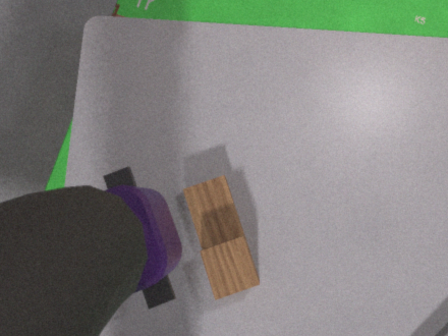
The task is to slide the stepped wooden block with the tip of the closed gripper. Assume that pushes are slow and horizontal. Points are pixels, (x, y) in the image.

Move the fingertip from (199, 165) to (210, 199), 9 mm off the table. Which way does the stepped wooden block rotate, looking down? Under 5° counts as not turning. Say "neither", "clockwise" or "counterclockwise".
neither
